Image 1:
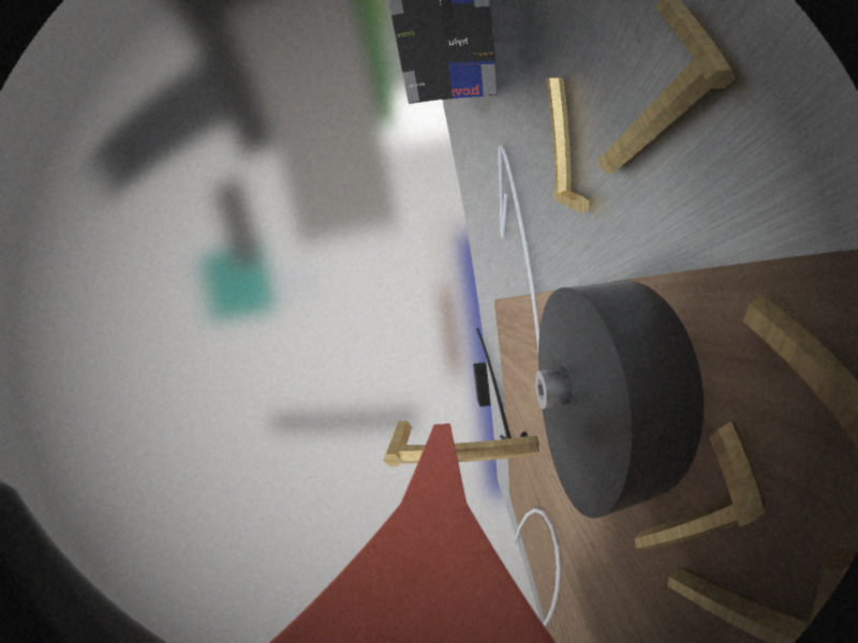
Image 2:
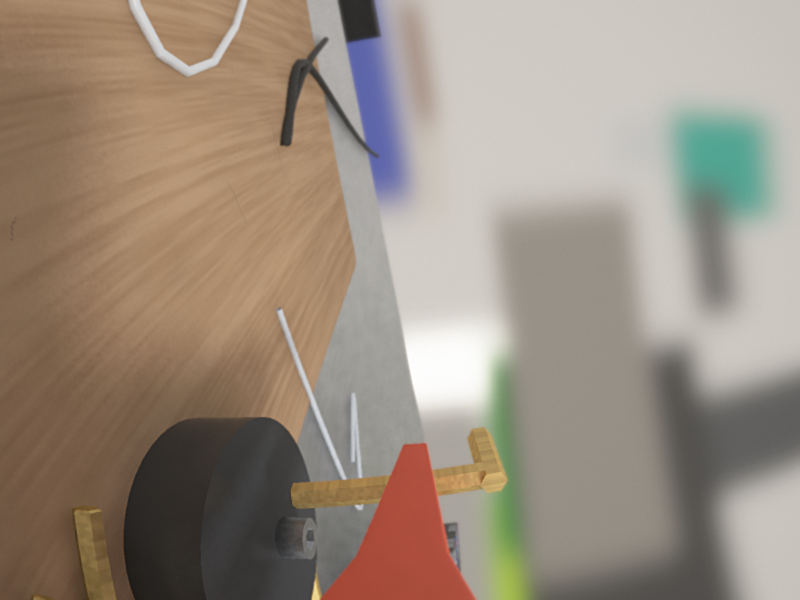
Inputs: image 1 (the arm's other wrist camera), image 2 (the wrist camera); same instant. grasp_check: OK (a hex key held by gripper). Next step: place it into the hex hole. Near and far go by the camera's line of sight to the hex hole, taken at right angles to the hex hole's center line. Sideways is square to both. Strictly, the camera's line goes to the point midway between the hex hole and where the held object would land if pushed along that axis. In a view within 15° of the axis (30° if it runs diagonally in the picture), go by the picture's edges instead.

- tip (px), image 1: [537, 445]
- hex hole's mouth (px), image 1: [540, 389]
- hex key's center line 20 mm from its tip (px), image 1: [471, 451]
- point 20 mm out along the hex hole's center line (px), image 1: [470, 400]
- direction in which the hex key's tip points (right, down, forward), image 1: [0.98, -0.11, -0.16]
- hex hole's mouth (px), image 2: [310, 538]
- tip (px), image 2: [293, 496]
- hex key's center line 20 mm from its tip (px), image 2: [381, 489]
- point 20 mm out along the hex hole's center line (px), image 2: [388, 539]
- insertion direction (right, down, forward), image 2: [-0.99, 0.11, 0.12]
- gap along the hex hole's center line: 1.3 mm
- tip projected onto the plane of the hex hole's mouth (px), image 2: [288, 495]
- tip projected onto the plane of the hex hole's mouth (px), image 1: [541, 444]
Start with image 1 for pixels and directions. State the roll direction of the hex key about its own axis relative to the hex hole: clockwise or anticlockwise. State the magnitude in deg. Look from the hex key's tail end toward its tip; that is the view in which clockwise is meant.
clockwise, 1°
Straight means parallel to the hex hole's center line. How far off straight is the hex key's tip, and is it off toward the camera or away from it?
4°, toward the camera
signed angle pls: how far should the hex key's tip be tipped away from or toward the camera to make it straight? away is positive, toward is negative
+4°
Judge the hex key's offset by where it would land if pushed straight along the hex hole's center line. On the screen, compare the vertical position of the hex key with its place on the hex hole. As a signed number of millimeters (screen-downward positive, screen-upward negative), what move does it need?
-15.9 mm
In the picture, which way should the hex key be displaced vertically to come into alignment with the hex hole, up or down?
Up
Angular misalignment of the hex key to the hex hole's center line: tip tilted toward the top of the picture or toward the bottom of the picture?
down
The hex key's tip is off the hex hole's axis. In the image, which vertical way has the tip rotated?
Down
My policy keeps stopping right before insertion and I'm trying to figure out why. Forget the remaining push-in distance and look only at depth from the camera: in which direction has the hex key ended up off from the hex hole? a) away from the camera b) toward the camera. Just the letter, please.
a
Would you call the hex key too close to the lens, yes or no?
No
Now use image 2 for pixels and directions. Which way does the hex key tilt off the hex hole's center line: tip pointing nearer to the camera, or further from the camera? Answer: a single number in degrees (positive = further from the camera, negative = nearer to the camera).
-3
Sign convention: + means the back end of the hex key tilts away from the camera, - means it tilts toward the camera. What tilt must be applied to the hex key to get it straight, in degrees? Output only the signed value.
-3
